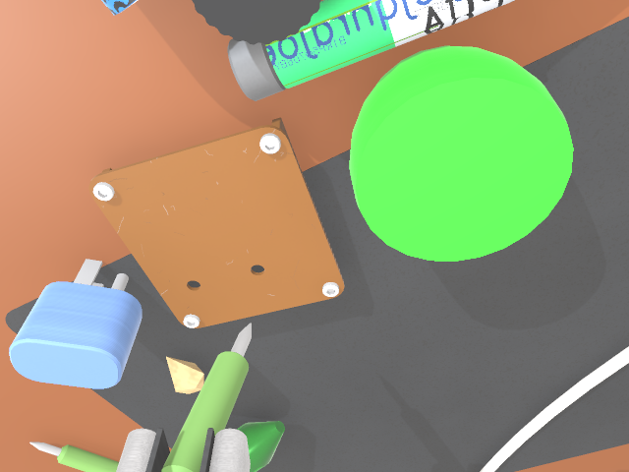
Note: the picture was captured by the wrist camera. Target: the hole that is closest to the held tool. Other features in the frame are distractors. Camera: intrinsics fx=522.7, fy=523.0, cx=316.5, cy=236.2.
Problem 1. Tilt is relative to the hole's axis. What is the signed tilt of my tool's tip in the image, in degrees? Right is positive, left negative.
11°

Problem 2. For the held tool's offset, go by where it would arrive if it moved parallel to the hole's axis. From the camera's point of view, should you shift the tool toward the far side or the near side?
The far side

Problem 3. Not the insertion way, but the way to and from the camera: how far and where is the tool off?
5.0 mm too close to the camera

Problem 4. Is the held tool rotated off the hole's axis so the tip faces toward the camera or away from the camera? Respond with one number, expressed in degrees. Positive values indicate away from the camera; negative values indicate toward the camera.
6

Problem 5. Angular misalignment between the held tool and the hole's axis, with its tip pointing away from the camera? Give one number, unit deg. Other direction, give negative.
6
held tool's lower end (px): x=250, y=323
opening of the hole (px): x=257, y=270
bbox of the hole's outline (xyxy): [250, 265, 264, 275]
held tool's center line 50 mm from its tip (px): x=191, y=456
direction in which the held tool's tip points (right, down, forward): [0.18, -0.50, 0.85]
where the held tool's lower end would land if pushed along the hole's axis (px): x=259, y=260
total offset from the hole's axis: 5.0 mm
